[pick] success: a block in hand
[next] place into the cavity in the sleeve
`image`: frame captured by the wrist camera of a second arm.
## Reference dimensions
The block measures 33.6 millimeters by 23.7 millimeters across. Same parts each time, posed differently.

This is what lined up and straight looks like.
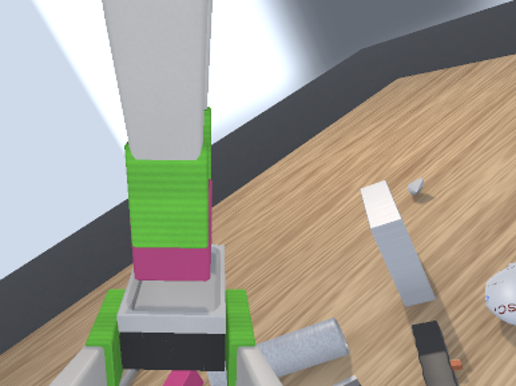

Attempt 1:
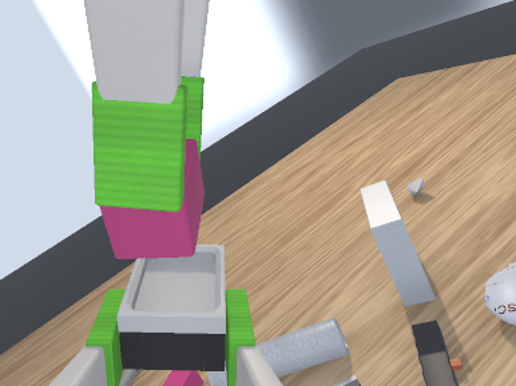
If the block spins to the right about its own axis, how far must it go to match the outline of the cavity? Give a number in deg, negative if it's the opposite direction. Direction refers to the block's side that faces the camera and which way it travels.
4

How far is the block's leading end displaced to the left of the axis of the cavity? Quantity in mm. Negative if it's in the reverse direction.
3.9

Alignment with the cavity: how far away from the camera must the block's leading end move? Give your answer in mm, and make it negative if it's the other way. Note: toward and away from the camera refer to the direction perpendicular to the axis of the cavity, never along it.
5.0

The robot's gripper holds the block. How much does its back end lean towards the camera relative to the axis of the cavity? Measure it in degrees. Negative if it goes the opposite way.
9

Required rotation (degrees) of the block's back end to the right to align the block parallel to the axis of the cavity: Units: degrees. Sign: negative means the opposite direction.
8

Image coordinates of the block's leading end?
x=164, y=224

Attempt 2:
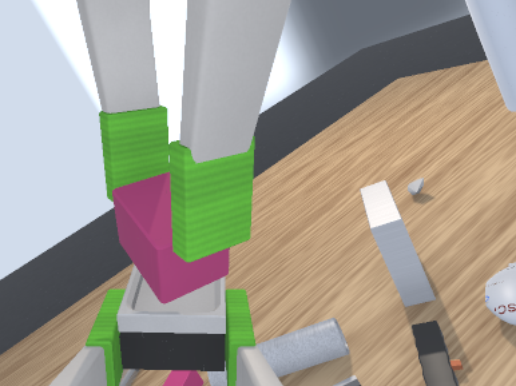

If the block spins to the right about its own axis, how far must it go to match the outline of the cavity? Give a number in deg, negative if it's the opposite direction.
-33

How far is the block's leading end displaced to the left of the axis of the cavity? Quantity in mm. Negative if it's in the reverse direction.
1.8

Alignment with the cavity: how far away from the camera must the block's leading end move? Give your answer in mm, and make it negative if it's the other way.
6.9

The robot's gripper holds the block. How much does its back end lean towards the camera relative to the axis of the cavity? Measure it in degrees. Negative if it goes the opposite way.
11

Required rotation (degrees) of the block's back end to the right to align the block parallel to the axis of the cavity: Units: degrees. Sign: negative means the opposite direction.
1

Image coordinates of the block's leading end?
x=171, y=257

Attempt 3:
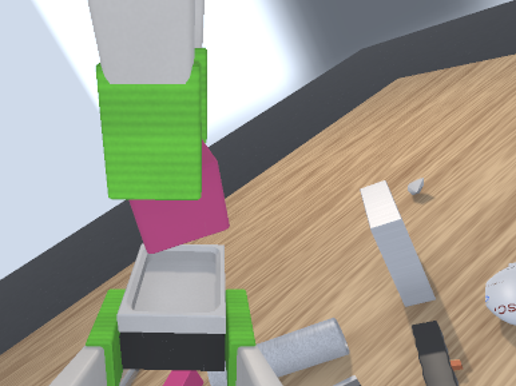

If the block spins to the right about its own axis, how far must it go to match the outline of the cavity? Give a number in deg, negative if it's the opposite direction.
-17

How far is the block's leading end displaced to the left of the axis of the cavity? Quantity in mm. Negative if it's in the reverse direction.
-0.5

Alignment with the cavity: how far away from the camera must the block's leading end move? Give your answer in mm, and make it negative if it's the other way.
10.2

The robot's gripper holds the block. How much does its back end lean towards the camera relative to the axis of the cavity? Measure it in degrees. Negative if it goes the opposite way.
10

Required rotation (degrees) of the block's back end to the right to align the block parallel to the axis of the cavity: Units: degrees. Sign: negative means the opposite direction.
11

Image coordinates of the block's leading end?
x=177, y=210

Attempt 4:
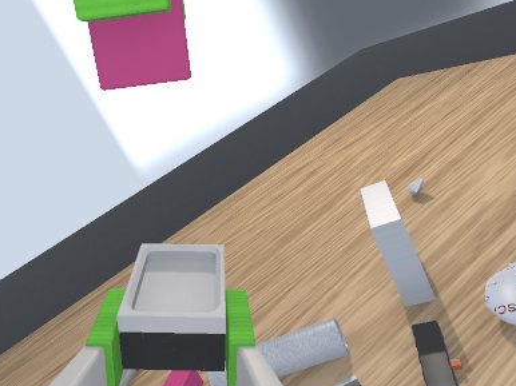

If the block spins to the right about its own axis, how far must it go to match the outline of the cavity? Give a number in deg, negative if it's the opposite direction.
-7

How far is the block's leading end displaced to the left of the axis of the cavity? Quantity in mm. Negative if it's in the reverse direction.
6.5

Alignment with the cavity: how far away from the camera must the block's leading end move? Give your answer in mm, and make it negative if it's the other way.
-1.1

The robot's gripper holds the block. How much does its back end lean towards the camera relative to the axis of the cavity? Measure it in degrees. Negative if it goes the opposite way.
-4

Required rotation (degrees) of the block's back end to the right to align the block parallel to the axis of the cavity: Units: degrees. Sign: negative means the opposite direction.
6

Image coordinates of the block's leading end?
x=149, y=80

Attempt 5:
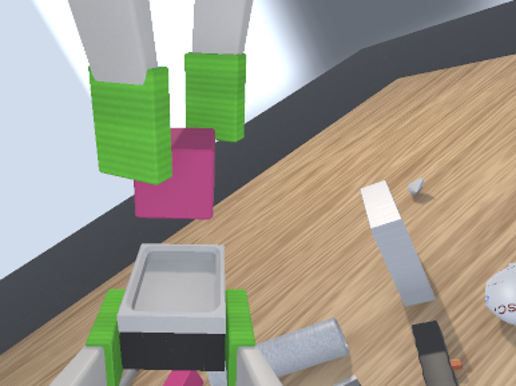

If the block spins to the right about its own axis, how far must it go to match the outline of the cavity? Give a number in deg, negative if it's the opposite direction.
0

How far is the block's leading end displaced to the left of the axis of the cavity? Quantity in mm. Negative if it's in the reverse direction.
-1.2

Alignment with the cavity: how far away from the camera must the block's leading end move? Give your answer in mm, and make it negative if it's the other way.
-4.6

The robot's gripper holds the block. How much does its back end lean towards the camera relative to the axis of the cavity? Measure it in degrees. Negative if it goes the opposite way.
-3

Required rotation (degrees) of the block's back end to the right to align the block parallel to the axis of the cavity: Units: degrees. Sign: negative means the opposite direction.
-1

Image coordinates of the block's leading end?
x=178, y=199

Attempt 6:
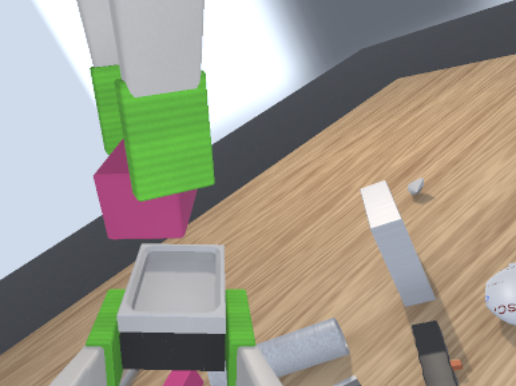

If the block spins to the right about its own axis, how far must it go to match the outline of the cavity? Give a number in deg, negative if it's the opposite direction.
5

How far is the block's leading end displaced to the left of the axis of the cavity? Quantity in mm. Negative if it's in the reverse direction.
6.0

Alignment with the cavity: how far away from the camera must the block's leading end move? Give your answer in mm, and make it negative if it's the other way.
-0.8

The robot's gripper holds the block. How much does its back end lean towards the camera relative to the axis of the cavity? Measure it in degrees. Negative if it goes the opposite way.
4

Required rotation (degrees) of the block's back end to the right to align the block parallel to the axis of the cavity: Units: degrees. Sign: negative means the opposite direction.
6

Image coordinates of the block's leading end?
x=157, y=211

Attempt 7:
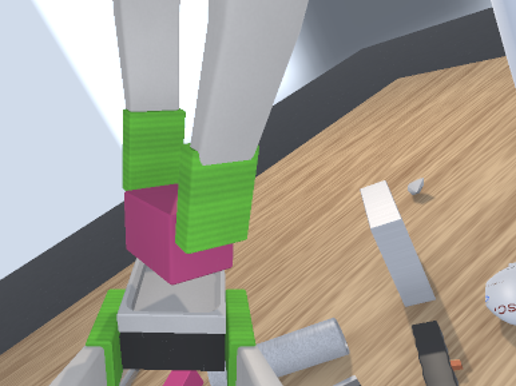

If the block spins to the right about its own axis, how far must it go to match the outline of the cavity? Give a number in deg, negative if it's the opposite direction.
-36

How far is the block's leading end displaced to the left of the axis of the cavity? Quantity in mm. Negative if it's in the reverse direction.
0.1

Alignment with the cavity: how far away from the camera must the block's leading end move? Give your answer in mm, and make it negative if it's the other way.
2.3

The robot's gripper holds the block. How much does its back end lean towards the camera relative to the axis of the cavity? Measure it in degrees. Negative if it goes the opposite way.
-8

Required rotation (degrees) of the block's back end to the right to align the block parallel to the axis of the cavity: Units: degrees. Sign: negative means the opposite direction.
-1

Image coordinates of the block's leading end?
x=176, y=258
